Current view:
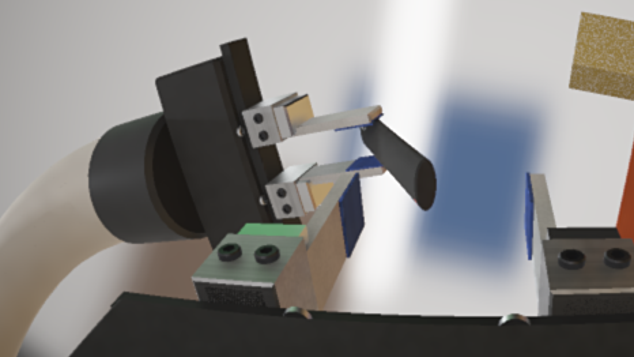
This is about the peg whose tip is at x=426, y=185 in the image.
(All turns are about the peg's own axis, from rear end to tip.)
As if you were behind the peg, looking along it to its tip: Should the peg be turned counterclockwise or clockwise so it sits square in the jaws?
clockwise
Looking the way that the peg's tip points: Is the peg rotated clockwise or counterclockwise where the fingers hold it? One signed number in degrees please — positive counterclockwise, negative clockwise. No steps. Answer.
12
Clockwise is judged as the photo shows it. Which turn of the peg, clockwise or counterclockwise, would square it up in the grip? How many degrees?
counterclockwise, 12 deg
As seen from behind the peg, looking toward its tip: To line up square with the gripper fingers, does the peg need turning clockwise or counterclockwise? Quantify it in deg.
clockwise, 12 deg
